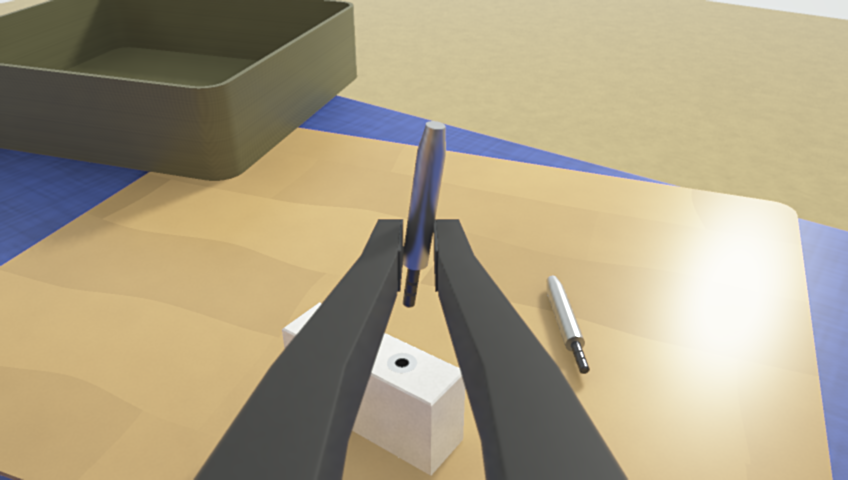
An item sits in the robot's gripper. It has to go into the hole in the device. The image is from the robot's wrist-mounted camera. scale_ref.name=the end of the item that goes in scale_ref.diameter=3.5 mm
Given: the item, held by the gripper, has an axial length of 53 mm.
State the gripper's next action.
Tilt the item's rear end 8 degrees to the left, pivoting on its tip. Move the item 2 mm to the left. Then guide it straight in.
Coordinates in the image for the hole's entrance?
(402, 362)
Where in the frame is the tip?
(408, 305)
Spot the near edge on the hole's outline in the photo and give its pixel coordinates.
(402, 367)
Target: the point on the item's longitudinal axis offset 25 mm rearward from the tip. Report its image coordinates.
(420, 226)
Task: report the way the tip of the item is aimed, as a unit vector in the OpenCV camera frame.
[-0.13, 0.84, 0.53]
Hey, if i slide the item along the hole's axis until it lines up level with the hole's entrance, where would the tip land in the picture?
(409, 363)
